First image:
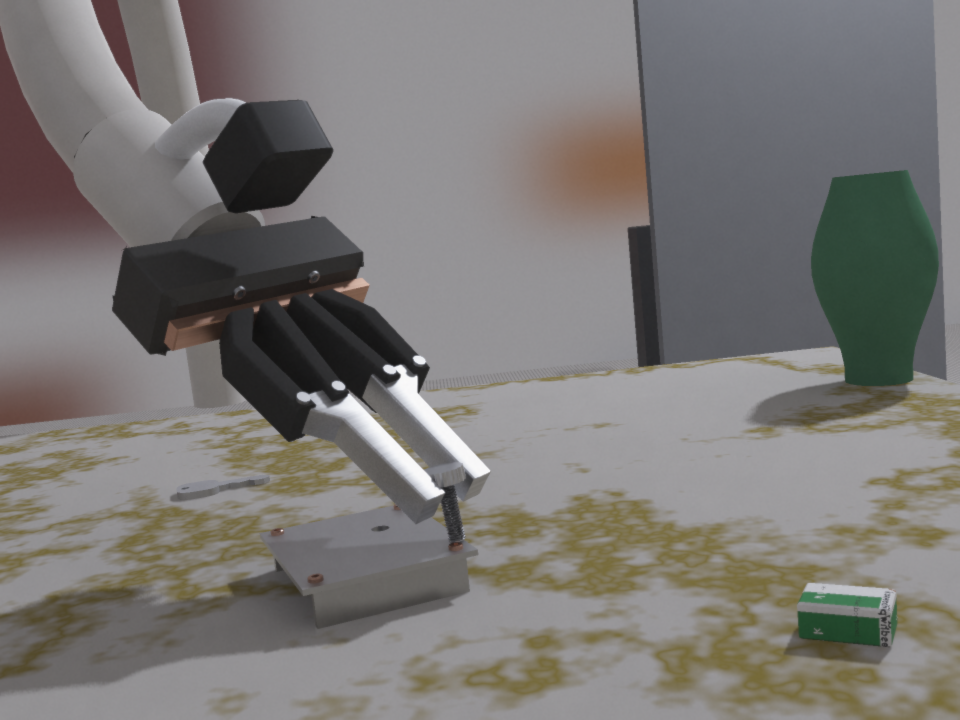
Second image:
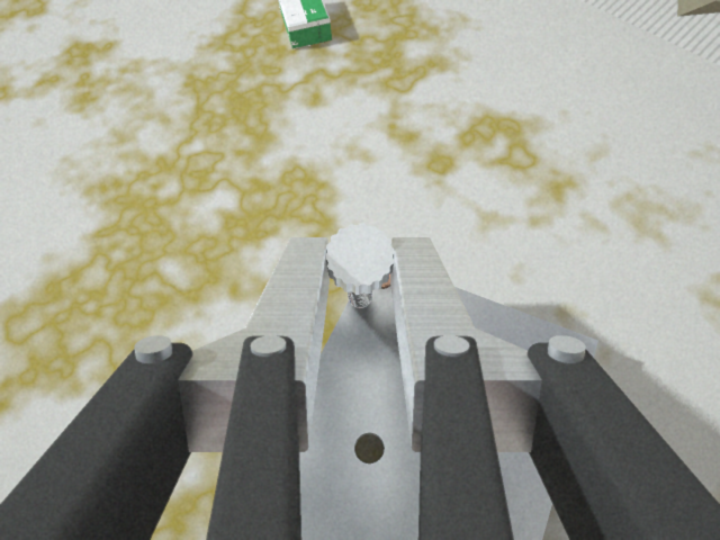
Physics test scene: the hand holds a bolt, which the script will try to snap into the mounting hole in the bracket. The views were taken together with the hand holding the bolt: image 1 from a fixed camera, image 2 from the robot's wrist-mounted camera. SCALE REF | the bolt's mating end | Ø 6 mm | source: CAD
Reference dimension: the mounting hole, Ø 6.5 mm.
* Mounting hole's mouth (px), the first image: (380, 528)
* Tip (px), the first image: (457, 539)
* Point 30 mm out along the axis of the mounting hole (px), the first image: (370, 446)
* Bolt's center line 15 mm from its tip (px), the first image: (448, 496)
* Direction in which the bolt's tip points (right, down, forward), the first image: [0.20, 0.97, 0.12]
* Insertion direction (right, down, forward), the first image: [0.10, 0.99, 0.14]
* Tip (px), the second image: (359, 297)
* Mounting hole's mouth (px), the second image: (369, 448)
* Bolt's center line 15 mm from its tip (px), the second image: (359, 273)
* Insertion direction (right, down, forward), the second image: [0.05, 0.49, 0.87]
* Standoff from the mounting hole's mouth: 0.4 mm
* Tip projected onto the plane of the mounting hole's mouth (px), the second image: (360, 298)
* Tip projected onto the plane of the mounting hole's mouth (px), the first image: (457, 541)
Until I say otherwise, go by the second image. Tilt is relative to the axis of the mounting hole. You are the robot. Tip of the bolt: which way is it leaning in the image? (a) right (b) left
b
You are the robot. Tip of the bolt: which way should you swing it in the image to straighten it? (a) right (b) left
a
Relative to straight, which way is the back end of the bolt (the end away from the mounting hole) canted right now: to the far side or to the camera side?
Camera side
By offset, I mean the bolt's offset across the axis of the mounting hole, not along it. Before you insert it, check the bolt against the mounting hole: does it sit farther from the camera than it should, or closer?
Farther
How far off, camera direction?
36.0 mm too far from the camera.
